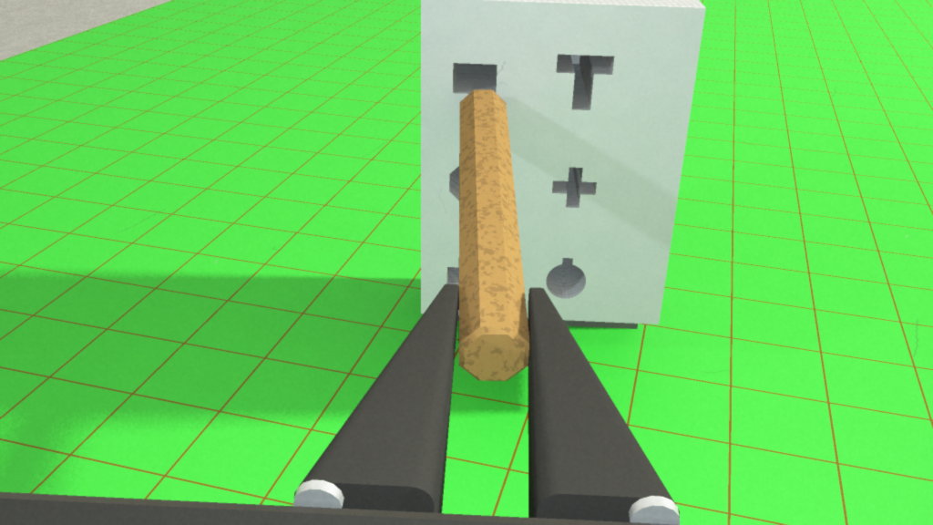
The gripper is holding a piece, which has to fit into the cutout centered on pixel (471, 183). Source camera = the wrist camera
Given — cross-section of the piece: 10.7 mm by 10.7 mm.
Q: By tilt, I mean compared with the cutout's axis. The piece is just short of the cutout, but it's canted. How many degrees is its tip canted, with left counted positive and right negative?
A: +3.5°

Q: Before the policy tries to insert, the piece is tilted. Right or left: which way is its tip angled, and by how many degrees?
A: Left, 3.5 degrees

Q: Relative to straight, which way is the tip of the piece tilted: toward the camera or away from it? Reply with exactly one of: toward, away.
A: toward

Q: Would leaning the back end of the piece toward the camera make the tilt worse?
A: No

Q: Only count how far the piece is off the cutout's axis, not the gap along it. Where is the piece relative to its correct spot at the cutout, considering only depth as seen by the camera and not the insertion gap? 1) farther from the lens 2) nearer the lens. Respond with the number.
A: 2

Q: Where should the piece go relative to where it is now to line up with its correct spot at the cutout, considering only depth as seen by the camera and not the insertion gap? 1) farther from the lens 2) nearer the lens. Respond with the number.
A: 1

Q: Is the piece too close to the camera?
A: Yes.

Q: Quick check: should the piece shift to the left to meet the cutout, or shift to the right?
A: It should shift to the left.
